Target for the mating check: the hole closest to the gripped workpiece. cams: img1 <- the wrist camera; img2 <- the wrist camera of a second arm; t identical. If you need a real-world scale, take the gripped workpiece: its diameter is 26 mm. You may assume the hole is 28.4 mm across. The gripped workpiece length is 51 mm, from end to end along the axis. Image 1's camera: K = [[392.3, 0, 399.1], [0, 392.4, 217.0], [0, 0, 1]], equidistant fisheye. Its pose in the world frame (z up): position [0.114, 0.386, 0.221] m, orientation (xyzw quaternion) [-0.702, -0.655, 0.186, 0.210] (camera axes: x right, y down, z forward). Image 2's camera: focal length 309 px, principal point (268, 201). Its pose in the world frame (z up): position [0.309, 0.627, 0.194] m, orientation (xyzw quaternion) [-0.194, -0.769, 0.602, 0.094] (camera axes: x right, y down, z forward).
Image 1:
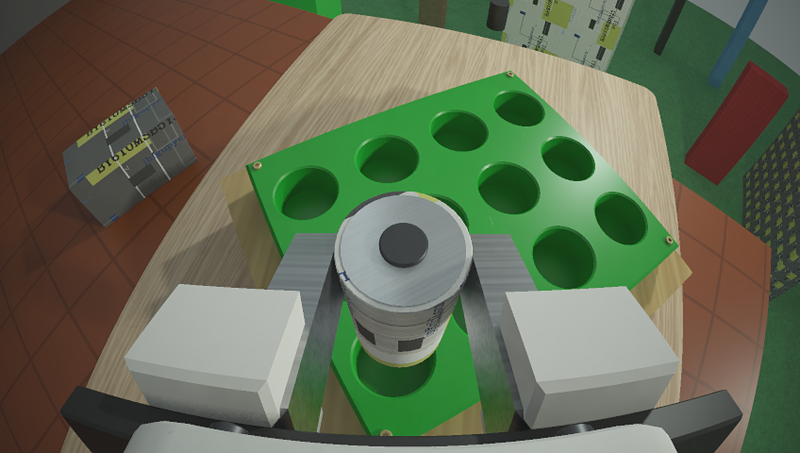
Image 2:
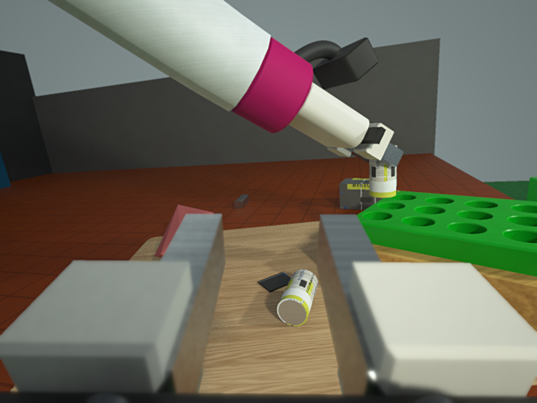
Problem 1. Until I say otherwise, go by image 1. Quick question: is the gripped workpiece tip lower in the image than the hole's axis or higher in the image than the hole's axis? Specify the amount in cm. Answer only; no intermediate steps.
0.50 cm higher
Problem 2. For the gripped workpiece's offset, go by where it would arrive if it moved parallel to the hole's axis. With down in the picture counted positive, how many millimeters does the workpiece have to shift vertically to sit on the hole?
5.0 mm
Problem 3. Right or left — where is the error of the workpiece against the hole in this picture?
Right
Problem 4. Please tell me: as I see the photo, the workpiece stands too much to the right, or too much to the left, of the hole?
Too much to the right
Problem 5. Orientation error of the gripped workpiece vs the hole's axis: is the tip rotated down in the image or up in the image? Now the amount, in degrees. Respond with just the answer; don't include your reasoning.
0°
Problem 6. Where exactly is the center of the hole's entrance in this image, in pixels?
(393, 357)
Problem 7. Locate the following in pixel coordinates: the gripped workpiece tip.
(399, 325)
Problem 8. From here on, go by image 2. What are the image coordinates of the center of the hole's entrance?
(377, 215)
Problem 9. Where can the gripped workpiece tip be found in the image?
(382, 194)
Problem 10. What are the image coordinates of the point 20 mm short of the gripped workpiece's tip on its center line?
(382, 175)
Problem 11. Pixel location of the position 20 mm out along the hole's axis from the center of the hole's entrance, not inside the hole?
(377, 197)
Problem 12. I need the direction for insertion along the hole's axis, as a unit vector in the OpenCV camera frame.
[0.09, 0.96, 0.26]
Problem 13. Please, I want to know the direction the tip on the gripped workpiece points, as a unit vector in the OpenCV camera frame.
[0.09, 0.96, 0.26]
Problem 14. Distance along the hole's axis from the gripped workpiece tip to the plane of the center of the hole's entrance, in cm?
2.22 cm
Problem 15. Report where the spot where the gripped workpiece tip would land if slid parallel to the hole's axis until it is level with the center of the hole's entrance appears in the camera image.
(382, 215)
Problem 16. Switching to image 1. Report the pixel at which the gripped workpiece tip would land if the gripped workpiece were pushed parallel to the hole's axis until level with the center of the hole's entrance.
(398, 343)
